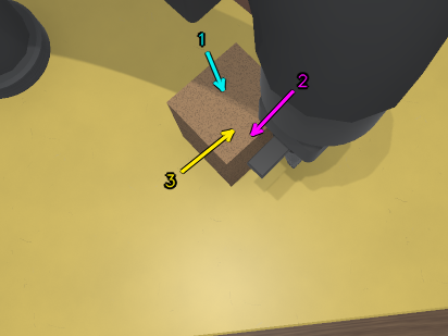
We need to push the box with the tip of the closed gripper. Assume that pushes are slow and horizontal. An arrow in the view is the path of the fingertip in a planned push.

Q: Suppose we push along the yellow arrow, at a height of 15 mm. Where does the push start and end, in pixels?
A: From (182, 171) to (232, 131)

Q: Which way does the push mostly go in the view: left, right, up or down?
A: right

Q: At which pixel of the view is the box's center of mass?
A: (233, 120)

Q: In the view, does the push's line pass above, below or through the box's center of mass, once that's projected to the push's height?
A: Through it

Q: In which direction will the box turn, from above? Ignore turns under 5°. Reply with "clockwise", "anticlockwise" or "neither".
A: neither
